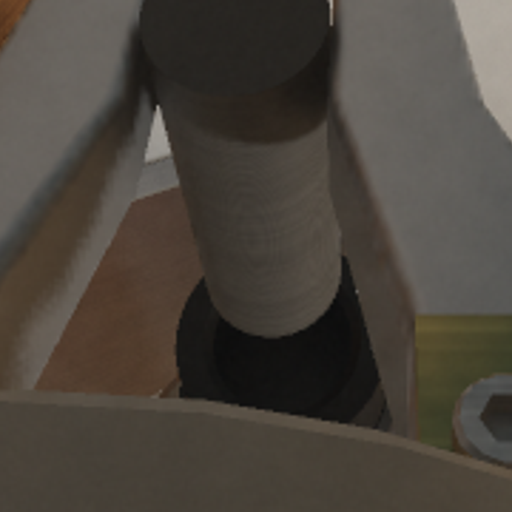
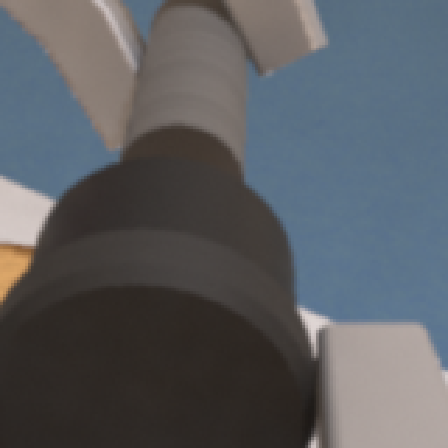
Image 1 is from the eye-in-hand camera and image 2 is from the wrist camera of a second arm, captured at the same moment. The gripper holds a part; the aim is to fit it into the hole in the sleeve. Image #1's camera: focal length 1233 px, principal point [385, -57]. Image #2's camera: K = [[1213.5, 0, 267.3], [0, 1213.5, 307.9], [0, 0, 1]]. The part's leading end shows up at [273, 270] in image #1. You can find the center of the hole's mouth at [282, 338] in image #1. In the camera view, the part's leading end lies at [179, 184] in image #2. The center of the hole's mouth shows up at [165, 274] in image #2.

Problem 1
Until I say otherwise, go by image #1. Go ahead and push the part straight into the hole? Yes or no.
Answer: Yes. It's lined up and straight, so guide it straight in.
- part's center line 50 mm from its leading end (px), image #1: [235, 15]
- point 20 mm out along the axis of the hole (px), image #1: [273, 274]
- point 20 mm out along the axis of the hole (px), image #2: [177, 185]
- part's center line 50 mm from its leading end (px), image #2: [199, 36]
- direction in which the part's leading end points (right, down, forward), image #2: [0.00, 0.53, -0.85]
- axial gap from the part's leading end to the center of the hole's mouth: 20.6 mm
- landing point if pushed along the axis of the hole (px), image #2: [167, 276]
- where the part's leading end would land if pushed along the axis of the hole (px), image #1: [283, 336]

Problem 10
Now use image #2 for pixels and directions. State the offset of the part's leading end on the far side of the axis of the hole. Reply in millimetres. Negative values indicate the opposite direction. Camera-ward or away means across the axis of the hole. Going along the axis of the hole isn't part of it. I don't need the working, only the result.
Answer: 0.1

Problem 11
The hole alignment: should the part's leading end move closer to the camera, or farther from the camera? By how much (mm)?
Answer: closer, 0.1 mm
